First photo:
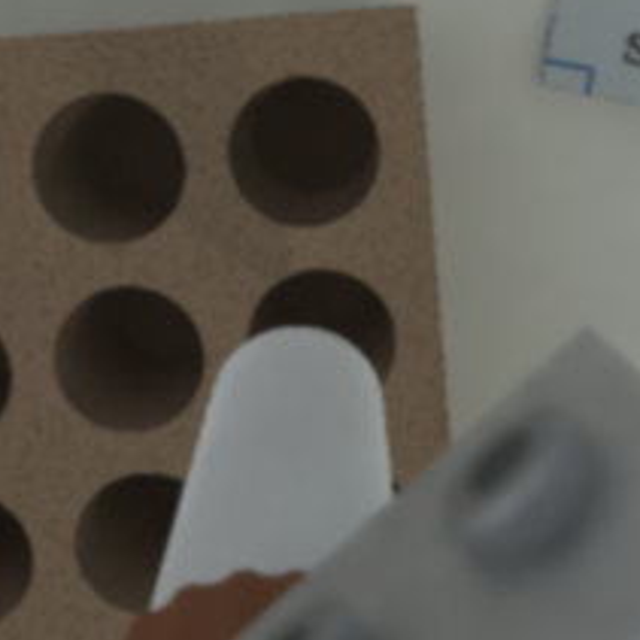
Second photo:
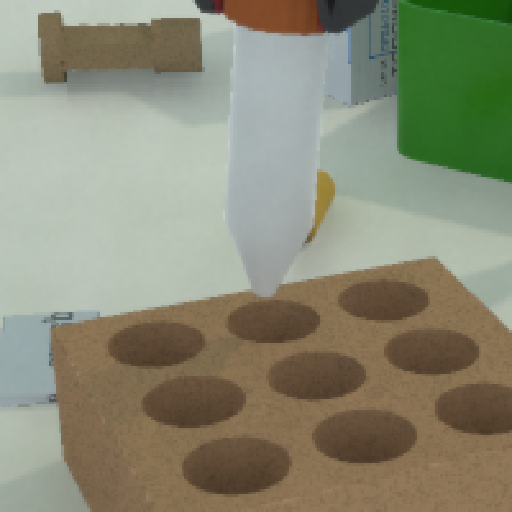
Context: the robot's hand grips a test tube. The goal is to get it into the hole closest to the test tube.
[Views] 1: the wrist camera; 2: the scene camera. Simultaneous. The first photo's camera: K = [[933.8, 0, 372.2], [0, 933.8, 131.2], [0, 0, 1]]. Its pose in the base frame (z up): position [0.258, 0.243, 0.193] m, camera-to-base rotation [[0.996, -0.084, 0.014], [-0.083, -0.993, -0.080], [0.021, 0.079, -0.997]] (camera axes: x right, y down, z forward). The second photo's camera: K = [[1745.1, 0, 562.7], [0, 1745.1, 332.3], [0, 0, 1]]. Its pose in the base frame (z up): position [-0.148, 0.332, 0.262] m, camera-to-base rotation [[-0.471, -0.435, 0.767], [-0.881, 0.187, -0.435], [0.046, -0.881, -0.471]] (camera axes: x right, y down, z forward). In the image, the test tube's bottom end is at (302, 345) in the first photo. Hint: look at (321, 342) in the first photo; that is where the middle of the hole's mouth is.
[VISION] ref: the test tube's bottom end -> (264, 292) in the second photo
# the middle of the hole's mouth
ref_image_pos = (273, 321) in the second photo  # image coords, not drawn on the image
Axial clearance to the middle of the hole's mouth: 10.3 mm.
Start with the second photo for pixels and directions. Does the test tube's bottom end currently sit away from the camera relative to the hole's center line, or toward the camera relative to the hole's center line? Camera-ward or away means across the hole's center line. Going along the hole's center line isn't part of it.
toward
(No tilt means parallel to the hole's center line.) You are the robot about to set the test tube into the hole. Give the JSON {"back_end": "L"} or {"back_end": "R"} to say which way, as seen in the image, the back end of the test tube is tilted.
{"back_end": "R"}
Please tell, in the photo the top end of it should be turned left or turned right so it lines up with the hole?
left
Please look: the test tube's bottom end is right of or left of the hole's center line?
left
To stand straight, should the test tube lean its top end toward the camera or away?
toward
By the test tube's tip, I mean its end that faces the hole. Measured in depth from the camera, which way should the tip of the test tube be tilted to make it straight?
Away from the camera
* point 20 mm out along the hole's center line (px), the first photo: (316, 384)
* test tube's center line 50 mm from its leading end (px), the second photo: (276, 111)
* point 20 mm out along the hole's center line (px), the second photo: (271, 253)
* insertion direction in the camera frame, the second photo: [-0.05, 0.88, 0.47]
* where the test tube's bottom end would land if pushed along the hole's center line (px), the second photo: (265, 326)
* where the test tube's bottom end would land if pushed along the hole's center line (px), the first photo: (306, 326)
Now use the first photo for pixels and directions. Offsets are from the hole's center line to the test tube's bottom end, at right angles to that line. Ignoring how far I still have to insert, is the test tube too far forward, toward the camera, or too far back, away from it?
It's too far forward.
